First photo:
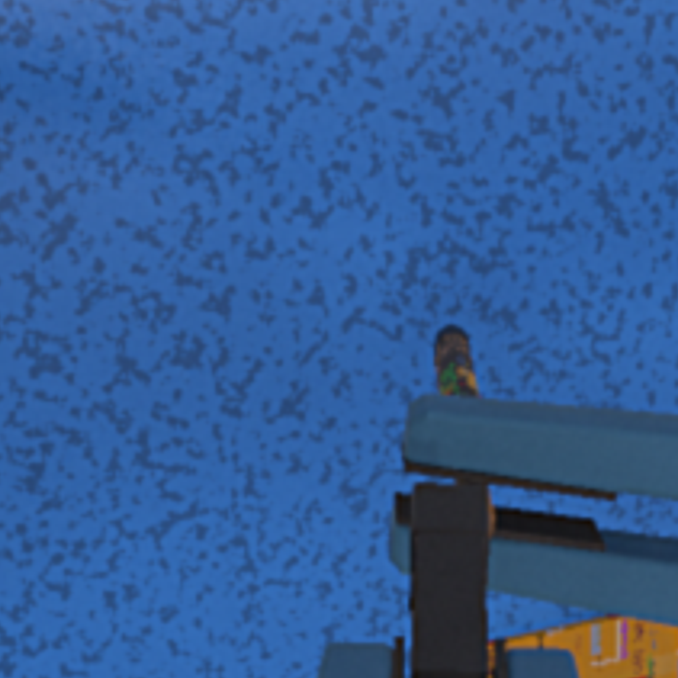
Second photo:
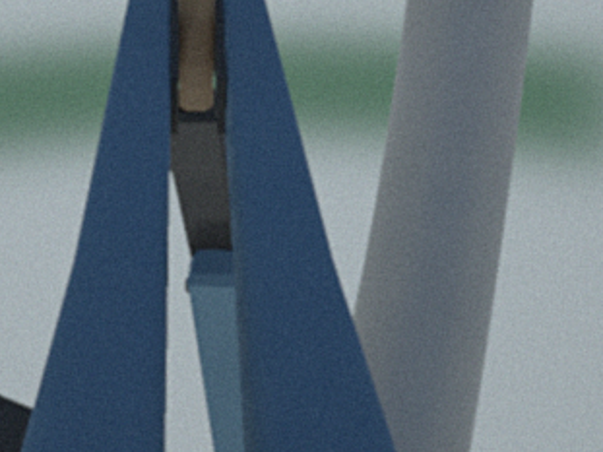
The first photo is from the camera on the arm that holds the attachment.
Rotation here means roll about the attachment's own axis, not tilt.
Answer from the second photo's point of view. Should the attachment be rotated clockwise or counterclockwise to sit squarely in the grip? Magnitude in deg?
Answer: 0.0 deg
